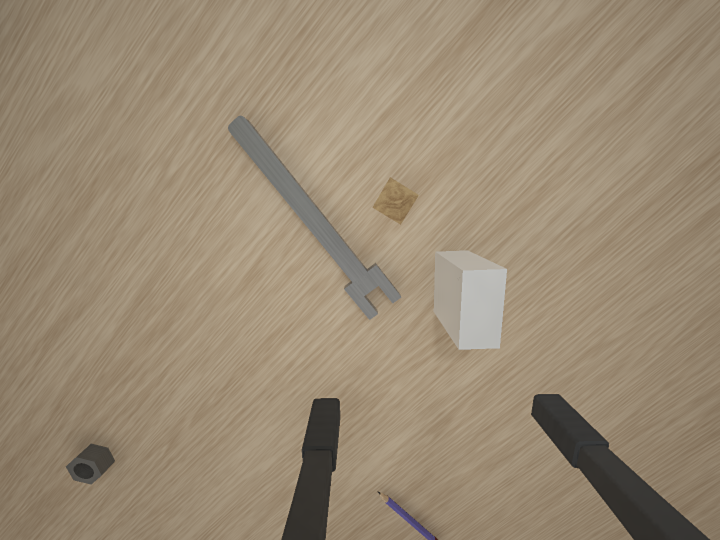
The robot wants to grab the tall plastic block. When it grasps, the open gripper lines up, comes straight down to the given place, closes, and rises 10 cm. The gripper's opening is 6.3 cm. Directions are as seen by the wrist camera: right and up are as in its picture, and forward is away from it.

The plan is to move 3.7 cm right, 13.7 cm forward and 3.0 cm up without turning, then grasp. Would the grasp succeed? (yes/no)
no
